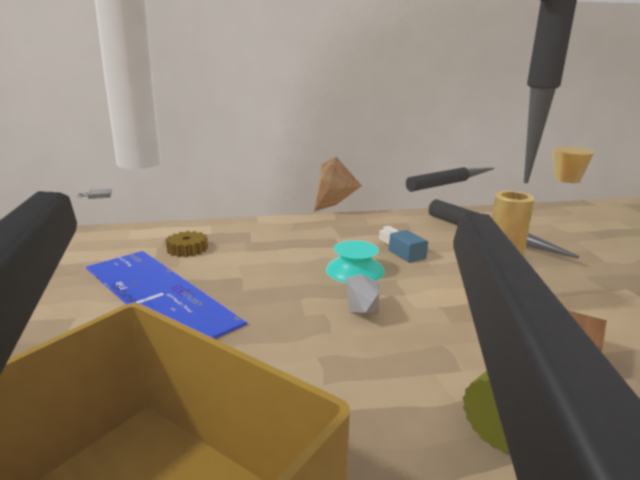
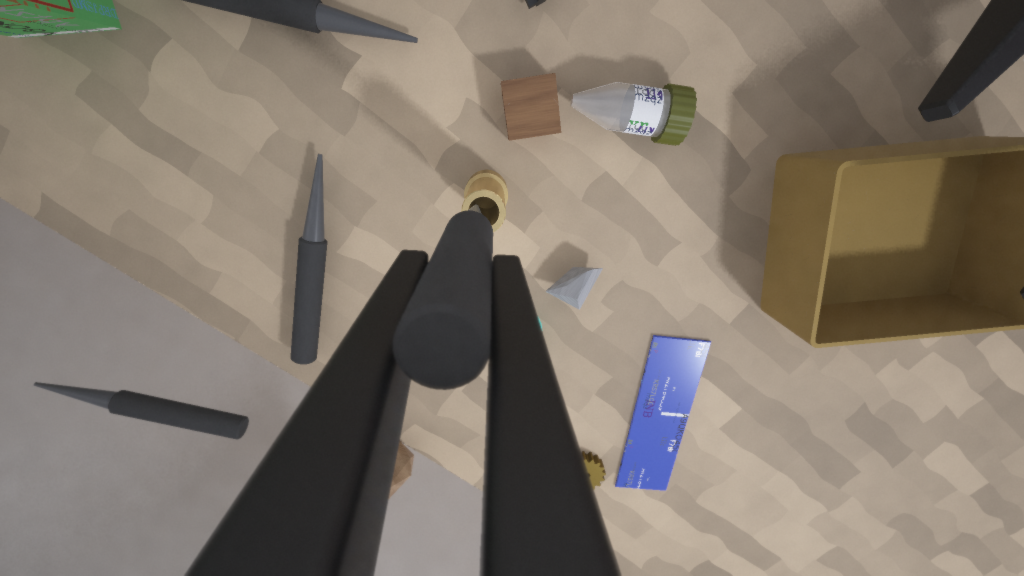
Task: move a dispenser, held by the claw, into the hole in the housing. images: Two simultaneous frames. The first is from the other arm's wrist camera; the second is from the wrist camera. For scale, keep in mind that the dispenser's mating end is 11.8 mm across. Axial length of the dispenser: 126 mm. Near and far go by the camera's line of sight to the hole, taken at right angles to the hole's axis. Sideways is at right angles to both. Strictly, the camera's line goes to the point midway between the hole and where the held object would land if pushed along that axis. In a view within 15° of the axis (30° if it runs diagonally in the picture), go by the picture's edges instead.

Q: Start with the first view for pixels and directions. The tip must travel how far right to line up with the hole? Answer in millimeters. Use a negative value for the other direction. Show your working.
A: Tip at [525, 182], hole at [514, 195]
Gap along the axis ≈ 7.0 mm
Pushed straight in, it lands at [523, 195]
Its miss has a component of 8.5 px right
Scale that way ≈ 2.06 px/mm
Offset = 8.5 / 2.06 = 4.1 mm
=> -4.1

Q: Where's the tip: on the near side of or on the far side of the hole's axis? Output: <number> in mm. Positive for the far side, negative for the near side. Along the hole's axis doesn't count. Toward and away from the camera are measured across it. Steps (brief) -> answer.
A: Tip at [525, 182], hole at [514, 195]
Gap along the axis ≈ 7.0 mm
Pushed straight in, it lands at [523, 195]
Its miss has a component of 1.0 px to the far side
Scale that way ≈ 0.53 px/mm
Offset = 1.0 / 0.53 = 1.9 mm
=> 1.9
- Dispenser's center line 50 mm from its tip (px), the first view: [544, 81]
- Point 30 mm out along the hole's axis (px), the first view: [524, 137]
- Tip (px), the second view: [475, 207]
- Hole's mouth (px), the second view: [483, 212]
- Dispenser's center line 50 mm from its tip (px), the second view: [469, 235]
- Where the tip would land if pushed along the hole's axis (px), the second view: [476, 204]

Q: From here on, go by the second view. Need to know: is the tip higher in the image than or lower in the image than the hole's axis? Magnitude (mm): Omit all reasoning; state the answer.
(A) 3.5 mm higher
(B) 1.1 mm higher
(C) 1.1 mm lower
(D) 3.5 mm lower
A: A

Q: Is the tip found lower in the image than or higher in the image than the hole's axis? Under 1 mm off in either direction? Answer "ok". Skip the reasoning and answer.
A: Higher
